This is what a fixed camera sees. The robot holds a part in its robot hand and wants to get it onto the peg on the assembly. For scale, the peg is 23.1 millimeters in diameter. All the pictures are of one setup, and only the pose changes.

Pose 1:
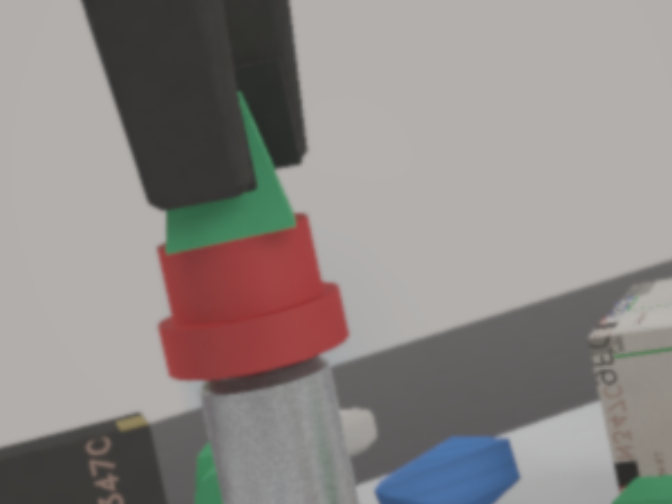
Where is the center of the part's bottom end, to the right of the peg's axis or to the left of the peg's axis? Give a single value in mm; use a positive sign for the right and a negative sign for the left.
0.0

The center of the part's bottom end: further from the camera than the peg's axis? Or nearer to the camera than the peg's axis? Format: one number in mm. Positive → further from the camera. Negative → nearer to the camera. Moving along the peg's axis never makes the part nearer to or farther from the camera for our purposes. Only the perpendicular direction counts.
0.0

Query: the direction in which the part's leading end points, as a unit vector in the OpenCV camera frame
[0.21, 0.97, 0.09]

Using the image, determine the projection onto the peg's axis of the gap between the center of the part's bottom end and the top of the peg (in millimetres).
1.7 mm

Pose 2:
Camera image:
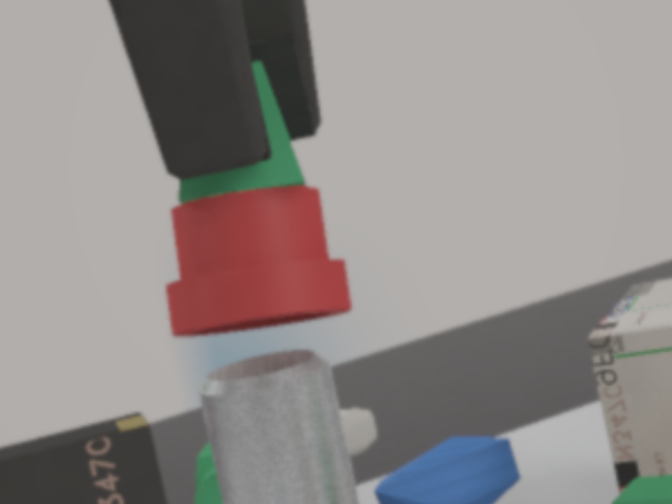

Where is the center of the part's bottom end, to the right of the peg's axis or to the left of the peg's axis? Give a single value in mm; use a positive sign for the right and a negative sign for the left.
1.7

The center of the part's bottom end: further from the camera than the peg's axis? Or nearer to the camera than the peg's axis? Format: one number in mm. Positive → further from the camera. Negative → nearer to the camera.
5.9

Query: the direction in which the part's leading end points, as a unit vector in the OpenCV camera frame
[0.14, 0.98, -0.14]

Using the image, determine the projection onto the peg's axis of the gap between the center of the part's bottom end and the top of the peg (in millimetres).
6.0 mm

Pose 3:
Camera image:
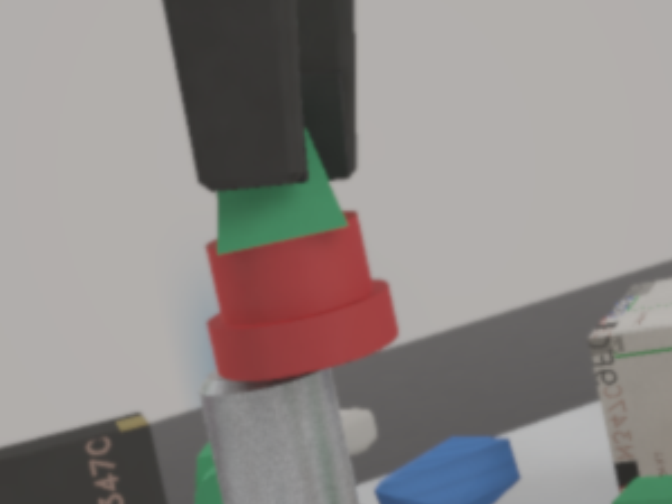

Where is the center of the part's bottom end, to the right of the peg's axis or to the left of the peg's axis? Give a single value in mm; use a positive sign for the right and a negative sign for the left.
8.4

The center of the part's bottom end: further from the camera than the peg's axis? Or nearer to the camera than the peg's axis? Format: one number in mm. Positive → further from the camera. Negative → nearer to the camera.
-1.8

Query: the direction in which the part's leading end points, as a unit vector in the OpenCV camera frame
[0.21, 0.97, 0.11]

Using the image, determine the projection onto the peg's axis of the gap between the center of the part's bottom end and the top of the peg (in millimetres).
0.5 mm

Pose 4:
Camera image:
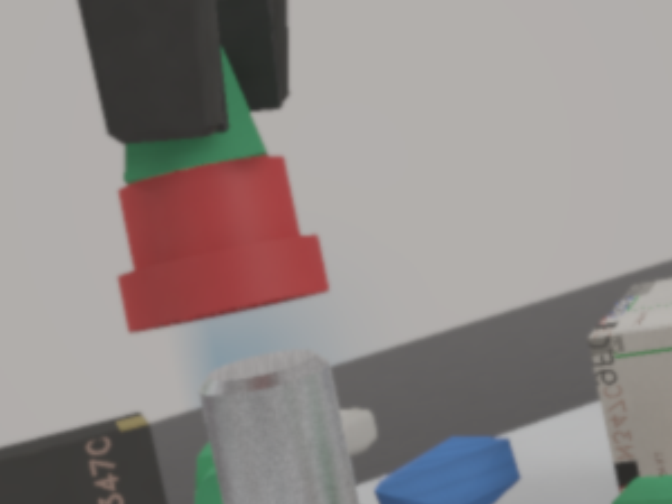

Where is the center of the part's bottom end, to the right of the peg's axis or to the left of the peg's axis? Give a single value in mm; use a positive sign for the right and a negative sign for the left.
-3.2

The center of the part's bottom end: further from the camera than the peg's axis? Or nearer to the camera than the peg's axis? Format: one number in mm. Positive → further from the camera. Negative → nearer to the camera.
-30.3

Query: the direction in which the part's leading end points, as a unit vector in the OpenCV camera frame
[0.21, 0.97, -0.08]

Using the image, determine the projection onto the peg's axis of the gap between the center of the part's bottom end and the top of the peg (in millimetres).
14.6 mm

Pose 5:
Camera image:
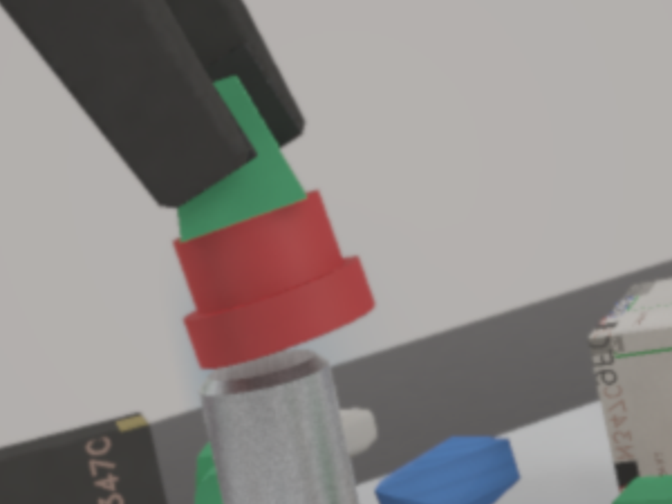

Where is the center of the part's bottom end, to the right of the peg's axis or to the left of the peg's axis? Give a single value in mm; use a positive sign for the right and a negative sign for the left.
5.5

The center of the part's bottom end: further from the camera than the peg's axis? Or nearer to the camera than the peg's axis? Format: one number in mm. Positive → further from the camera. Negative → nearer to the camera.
-3.1

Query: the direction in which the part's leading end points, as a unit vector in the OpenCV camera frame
[0.33, 0.94, 0.04]

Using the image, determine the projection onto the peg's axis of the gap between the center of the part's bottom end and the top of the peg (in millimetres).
4.3 mm

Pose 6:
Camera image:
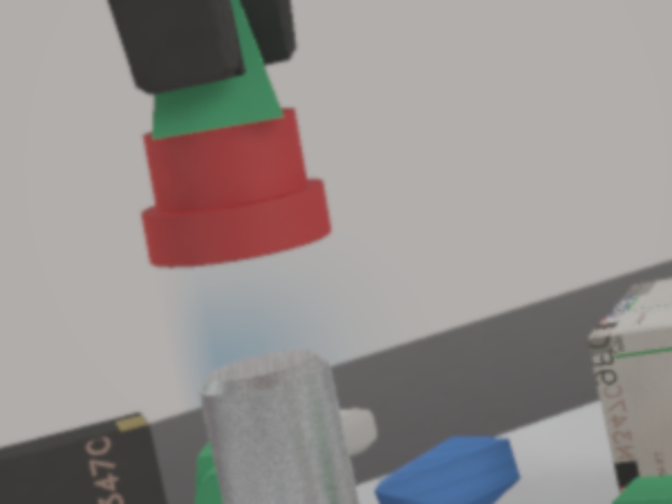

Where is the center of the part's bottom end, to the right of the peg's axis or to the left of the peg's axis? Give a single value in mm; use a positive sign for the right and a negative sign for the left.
0.9

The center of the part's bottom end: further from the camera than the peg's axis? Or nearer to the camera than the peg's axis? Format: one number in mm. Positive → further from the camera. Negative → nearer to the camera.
1.7

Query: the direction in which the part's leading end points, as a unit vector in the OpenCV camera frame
[0.17, 0.98, 0.11]

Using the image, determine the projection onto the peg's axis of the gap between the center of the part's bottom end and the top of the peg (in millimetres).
20.5 mm

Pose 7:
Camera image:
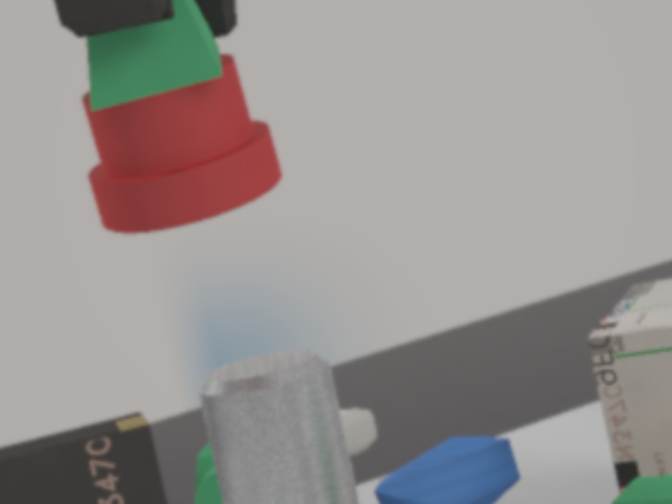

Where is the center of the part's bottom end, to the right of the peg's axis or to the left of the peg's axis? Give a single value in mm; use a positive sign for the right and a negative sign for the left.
-5.4

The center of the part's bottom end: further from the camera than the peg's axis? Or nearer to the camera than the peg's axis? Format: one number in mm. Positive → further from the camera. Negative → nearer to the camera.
0.7

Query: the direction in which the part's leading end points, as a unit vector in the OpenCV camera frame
[0.25, 0.94, 0.25]

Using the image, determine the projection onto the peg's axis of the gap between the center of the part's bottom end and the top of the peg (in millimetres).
30.4 mm

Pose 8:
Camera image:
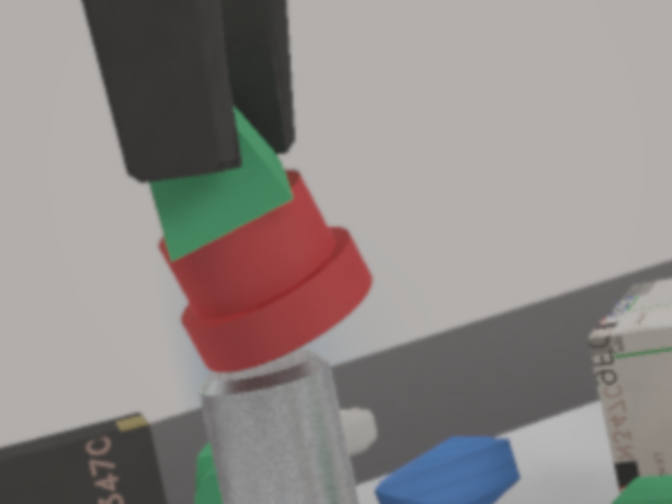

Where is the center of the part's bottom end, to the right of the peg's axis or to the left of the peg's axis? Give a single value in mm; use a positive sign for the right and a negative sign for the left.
6.2

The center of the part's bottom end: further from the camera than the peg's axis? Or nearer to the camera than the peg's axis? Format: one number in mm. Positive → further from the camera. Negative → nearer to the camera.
-6.8

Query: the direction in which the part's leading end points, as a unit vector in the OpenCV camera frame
[0.45, 0.86, 0.24]

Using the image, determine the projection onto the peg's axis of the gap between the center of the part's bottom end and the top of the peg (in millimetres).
7.5 mm
